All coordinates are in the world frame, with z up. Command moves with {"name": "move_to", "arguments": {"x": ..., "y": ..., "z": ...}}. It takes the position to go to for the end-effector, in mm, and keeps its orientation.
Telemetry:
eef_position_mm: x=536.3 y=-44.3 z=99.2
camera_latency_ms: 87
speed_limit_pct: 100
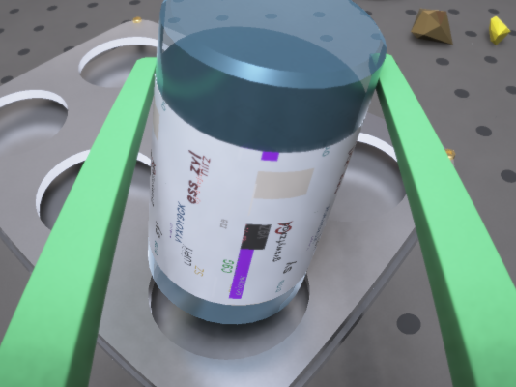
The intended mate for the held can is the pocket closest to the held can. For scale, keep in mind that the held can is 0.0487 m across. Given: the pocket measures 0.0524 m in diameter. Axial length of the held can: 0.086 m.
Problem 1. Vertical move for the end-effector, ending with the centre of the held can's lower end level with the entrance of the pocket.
{"name": "move_to", "arguments": {"x": 536.3, "y": -44.3, "z": 88.1}}
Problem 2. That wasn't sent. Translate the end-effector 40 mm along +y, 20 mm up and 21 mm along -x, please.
{"name": "move_to", "arguments": {"x": 515.3, "y": -4.3, "z": 119.2}}
